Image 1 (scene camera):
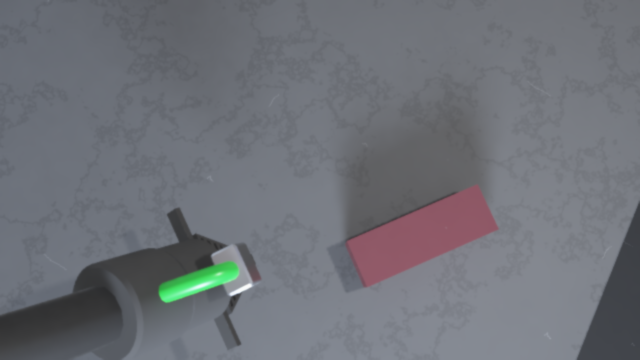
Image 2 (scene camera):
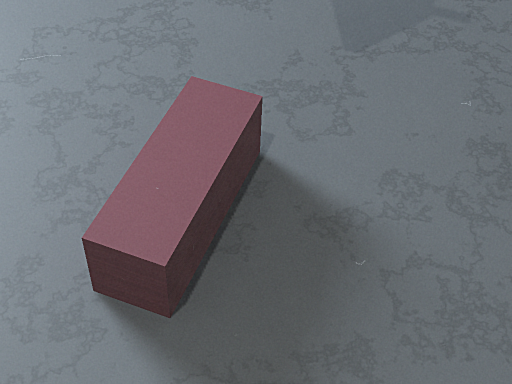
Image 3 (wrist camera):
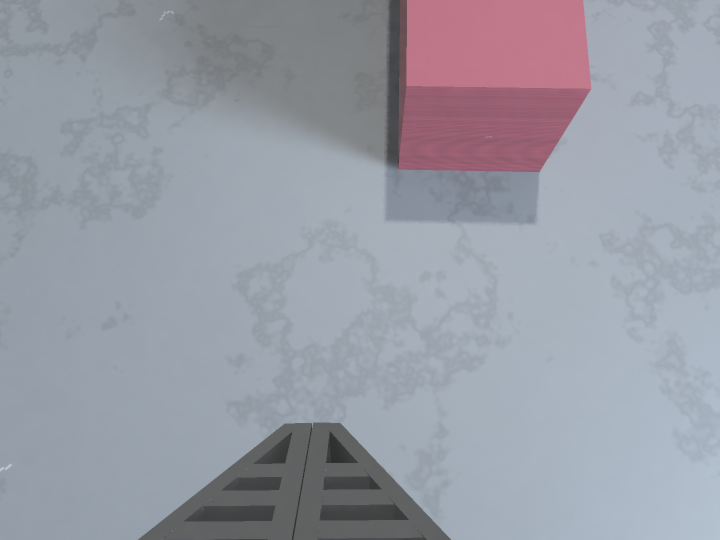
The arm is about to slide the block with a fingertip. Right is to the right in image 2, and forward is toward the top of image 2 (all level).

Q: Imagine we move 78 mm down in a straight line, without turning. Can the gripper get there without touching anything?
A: No
